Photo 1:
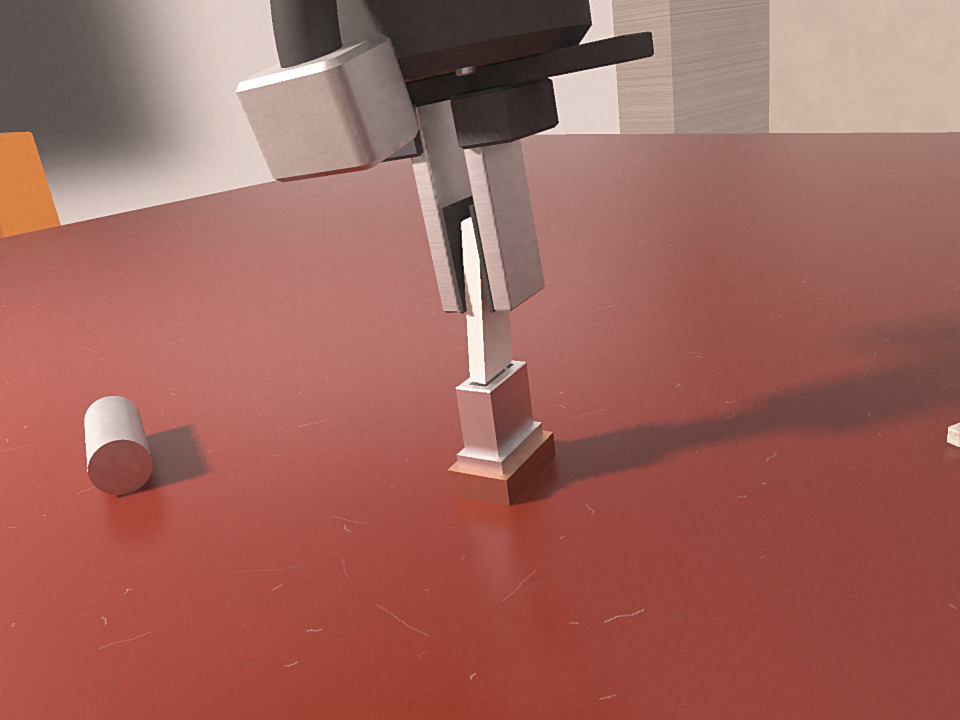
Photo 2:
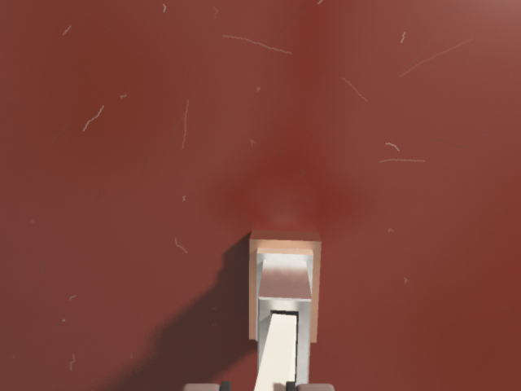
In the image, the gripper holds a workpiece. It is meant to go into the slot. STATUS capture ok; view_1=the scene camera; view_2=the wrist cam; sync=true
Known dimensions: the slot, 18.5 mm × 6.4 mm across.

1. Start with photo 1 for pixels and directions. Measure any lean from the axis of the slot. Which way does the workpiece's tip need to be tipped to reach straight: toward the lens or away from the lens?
Toward the lens, by 2.9°.
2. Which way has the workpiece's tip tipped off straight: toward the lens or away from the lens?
Away from the lens, by 2.9°.
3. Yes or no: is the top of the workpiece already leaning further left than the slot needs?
no
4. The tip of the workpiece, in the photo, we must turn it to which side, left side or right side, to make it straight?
right
